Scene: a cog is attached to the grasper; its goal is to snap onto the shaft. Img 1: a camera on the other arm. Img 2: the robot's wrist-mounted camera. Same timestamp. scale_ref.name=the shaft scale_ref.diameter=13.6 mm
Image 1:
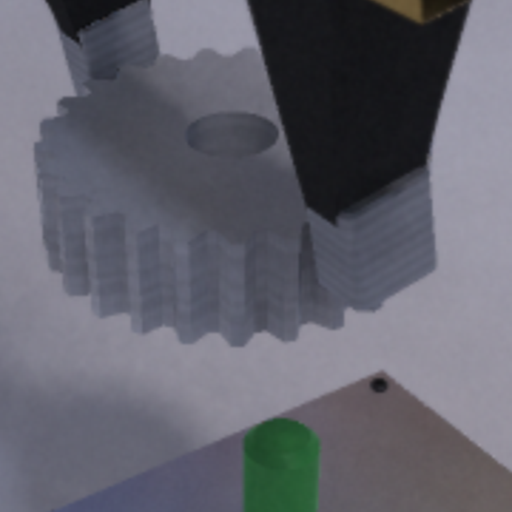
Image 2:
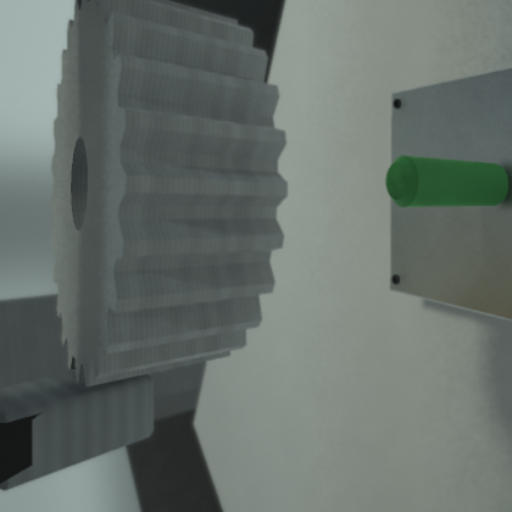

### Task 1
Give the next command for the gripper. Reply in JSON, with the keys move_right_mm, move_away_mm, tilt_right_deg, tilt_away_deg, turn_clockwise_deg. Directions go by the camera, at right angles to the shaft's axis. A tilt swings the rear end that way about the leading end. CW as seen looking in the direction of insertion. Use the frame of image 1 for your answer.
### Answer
{"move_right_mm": 8.4, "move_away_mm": 2.6, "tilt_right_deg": 0, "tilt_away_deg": 2, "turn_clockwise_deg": 0}

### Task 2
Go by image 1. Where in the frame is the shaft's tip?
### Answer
x=281, y=435

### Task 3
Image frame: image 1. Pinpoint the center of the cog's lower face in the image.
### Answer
x=232, y=231

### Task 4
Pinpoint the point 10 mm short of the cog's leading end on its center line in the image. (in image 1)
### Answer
x=232, y=174

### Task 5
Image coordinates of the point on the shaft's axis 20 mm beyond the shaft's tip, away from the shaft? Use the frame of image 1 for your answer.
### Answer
x=284, y=342

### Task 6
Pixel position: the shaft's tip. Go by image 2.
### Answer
x=396, y=181

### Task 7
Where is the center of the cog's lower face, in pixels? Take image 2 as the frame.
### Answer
x=212, y=188

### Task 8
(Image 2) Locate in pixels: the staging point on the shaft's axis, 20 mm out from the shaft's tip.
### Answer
x=319, y=178

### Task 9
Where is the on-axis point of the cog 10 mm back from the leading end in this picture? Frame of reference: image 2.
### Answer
x=138, y=185

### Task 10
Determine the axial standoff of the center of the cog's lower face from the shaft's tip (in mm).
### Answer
42.9

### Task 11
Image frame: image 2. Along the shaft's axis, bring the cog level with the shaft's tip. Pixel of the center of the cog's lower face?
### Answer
x=416, y=191

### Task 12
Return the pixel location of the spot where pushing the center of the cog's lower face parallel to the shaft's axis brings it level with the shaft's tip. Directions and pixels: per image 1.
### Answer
x=233, y=444
